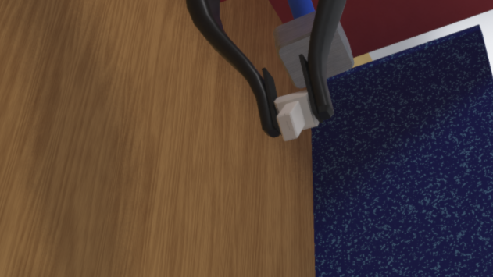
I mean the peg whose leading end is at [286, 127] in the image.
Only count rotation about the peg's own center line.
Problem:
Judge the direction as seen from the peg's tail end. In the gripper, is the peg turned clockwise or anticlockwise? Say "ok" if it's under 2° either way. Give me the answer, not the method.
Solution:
Anticlockwise
